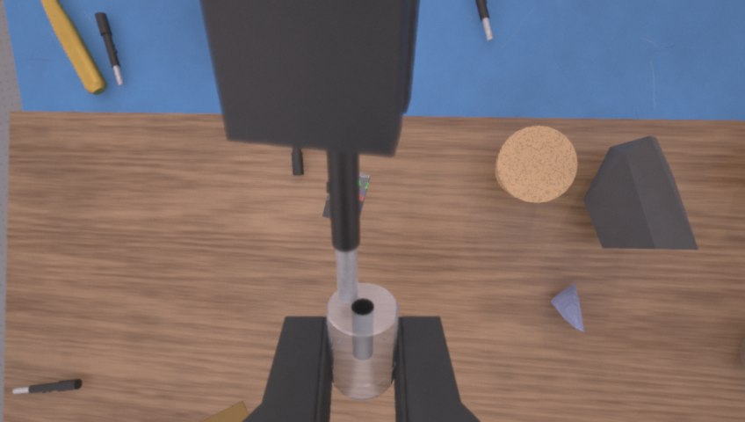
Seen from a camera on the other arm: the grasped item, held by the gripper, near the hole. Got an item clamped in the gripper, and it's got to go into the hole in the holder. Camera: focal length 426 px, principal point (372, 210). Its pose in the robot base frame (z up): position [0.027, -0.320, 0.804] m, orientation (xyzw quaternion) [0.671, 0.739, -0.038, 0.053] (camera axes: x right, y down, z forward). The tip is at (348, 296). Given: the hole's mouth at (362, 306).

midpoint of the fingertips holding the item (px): (332, 115)
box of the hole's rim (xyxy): [351, 298, 373, 314]
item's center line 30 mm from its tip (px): (343, 179)
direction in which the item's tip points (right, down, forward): [-0.01, 0.82, 0.57]
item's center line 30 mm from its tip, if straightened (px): (344, 177)
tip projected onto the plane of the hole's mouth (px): (348, 304)

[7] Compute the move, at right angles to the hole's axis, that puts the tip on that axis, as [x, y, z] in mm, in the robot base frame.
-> [0.1, 3.3, 0.2]

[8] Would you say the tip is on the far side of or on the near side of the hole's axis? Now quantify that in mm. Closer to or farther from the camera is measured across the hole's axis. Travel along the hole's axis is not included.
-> far side, 1 mm

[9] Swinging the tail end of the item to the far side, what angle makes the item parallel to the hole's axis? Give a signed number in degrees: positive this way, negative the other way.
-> 1

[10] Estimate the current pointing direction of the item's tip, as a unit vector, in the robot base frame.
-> [0.83, 0.00, -0.55]

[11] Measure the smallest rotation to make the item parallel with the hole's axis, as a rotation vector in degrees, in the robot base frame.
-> [0, -1, 0]
